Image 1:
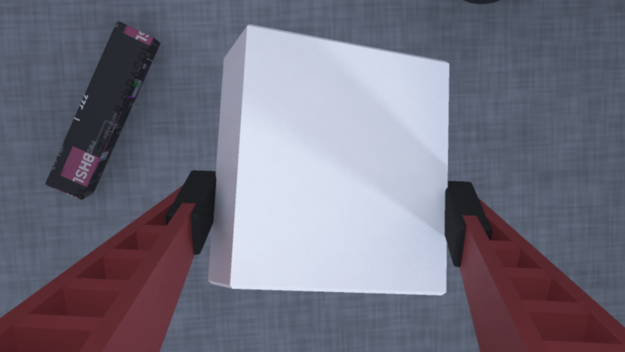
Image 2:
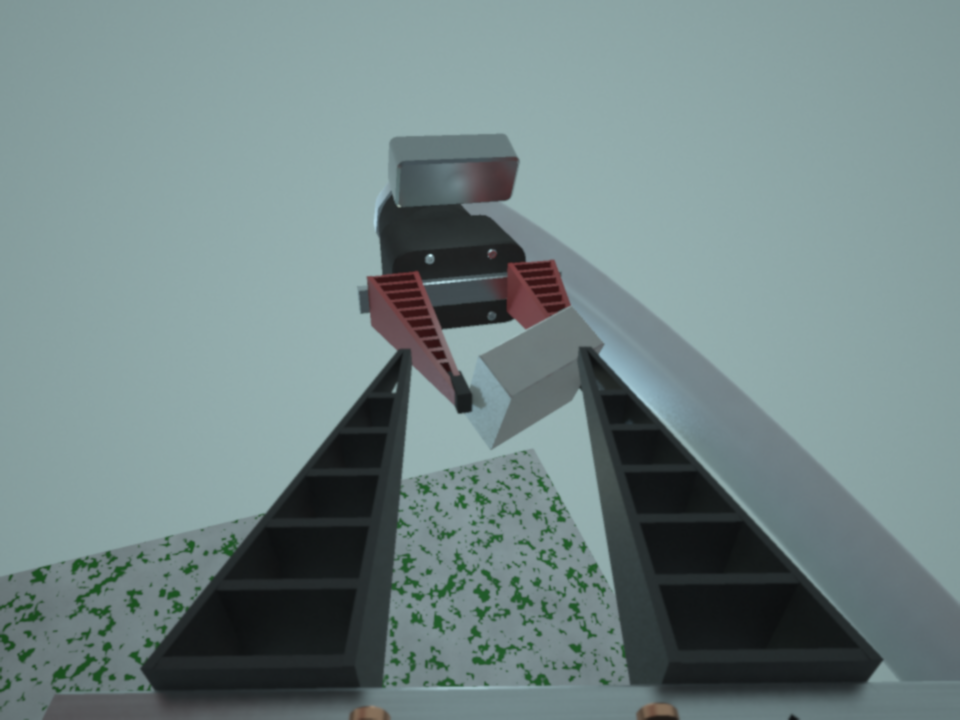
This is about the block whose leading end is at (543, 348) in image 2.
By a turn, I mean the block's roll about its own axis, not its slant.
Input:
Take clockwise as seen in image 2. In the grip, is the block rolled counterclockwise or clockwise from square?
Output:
Counterclockwise
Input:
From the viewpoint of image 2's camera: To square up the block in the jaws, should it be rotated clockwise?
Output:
Yes
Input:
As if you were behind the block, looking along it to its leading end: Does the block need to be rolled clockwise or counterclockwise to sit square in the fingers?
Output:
Counterclockwise
